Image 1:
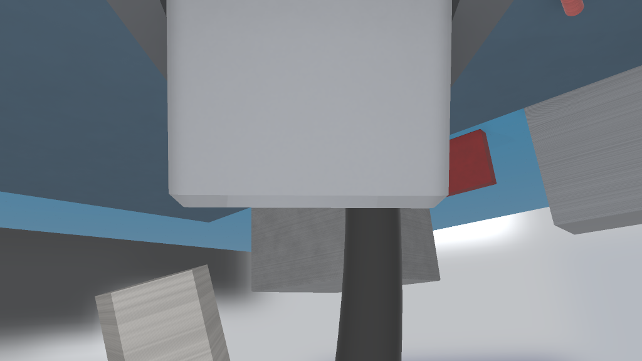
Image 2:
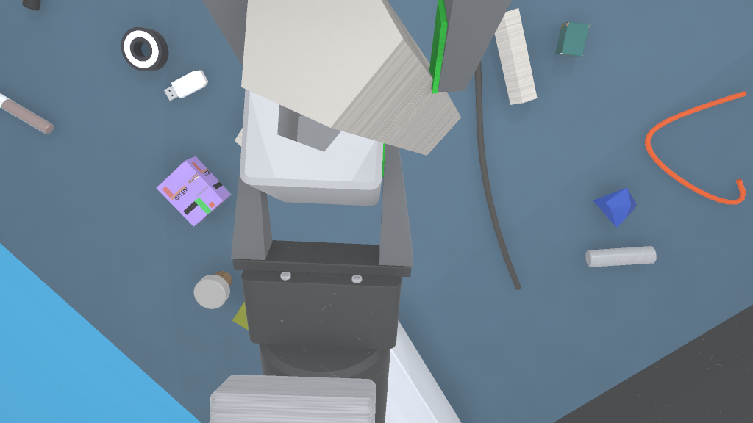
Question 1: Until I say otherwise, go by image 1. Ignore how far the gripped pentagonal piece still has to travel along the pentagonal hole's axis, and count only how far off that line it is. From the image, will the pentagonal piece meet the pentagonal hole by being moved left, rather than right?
No
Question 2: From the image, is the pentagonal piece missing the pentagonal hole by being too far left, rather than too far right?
Yes
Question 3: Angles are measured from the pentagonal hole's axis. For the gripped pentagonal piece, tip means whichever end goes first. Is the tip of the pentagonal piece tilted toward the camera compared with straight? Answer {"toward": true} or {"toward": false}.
{"toward": false}
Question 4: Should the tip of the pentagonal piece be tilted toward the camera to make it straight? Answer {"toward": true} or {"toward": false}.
{"toward": true}
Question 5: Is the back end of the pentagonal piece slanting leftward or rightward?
It slants rightward.
